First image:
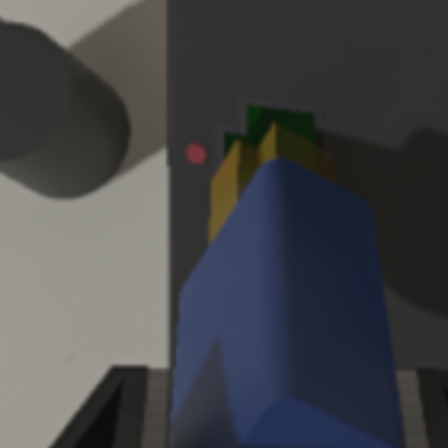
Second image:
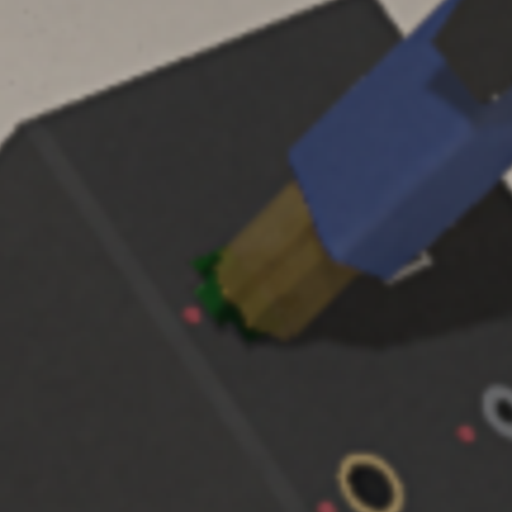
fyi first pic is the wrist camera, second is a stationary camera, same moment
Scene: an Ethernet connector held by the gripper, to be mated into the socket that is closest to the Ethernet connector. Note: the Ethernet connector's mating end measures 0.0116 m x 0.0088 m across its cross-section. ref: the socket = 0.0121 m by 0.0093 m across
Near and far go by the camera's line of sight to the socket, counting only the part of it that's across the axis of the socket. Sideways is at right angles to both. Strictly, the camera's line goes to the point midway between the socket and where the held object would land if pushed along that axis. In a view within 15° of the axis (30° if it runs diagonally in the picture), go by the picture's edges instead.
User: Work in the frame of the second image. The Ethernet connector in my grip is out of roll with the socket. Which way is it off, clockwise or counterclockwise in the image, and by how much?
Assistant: Clockwise, by 29°.
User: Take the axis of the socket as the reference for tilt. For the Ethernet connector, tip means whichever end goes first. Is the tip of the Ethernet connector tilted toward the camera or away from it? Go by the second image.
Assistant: toward
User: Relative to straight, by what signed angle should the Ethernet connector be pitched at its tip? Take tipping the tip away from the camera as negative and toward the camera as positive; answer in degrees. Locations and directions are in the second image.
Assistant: -17°
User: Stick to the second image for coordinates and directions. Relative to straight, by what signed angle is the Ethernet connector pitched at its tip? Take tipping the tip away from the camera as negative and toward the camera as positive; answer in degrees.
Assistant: +17°
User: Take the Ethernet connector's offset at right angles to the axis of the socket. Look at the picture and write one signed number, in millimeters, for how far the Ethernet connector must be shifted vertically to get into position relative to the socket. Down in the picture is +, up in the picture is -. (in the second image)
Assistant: -1 mm
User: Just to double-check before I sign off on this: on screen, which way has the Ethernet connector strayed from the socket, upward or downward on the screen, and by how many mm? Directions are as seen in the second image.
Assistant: Downward, 1 mm
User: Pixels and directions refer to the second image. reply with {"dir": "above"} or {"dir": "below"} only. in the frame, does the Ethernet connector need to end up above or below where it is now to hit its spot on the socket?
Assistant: {"dir": "above"}
